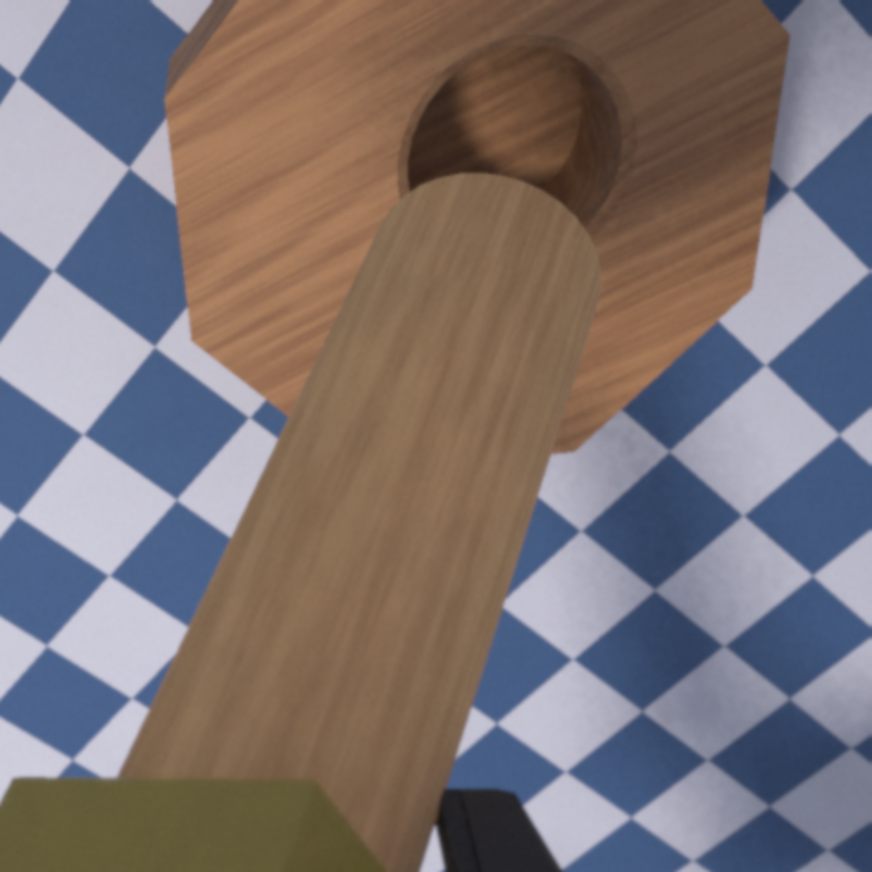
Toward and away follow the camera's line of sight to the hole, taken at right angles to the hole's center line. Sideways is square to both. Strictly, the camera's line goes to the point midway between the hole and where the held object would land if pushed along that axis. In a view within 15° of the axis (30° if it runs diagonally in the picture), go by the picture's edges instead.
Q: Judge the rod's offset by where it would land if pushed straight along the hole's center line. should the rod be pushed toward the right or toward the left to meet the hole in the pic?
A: toward the right
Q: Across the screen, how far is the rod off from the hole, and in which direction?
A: 11.4 mm to the left
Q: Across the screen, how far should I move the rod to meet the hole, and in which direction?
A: 11.4 mm to the right
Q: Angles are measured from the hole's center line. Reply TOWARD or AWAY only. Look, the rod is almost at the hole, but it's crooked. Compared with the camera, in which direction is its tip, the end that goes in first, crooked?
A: TOWARD
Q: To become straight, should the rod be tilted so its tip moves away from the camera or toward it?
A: It should be tilted so its tip moves away from the camera.
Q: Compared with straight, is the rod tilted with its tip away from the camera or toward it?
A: It's tilted with its tip toward the camera.
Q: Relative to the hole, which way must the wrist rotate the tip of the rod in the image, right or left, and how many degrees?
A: Left, 28.4 degrees
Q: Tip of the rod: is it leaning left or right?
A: Right.
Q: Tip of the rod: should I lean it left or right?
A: Left.
